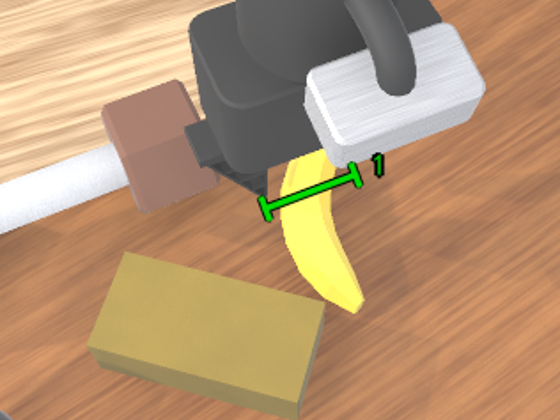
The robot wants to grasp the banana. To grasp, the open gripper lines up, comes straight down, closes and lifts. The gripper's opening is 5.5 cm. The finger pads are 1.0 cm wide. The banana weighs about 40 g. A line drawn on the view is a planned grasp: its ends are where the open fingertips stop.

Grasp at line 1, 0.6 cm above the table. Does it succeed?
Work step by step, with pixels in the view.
Open fingertips: [265, 208] and [355, 174]
Way in: clear.
The fingers overlap it by 1.8 cm from their tips.
Width at the pads: 3.7 cm
Once gripped, the pads press on it about 5° from head-on.
Weight: about 40 g
Center of mass: [315, 214], 1.7 cm horizontally from the middle of where it's gripped
The pads can hold that.
Answer: Yes
